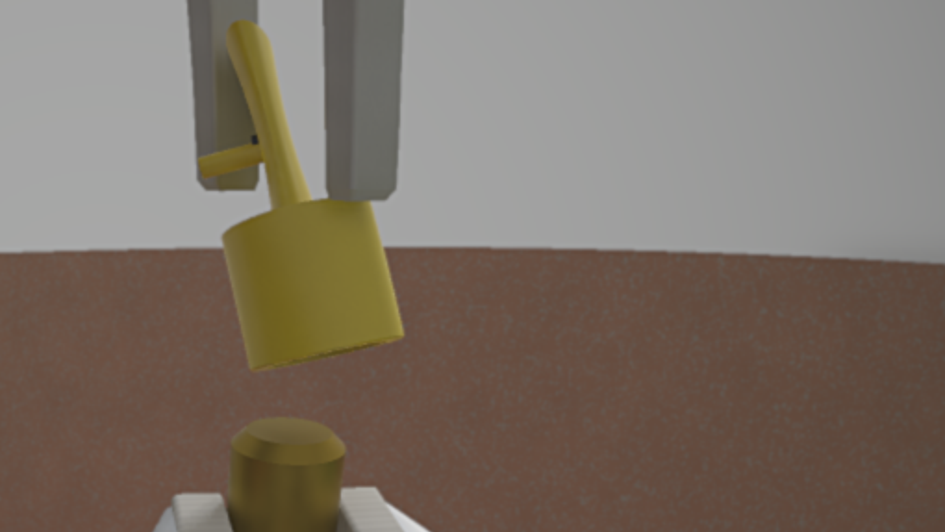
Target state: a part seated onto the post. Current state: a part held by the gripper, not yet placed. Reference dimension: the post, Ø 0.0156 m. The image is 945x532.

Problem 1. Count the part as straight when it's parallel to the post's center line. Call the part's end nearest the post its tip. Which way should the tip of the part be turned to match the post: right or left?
Left
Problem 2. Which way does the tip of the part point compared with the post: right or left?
Right
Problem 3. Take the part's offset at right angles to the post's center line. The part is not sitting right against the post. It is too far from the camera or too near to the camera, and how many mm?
Too far from the camera, by 4.3 mm.
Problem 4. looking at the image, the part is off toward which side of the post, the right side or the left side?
the right side
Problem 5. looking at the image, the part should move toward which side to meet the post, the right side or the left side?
the left side
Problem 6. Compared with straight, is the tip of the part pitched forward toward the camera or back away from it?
The tip is pitched forward toward the camera.
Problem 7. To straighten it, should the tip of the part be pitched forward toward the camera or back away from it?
The tip should be pitched back away from the camera.
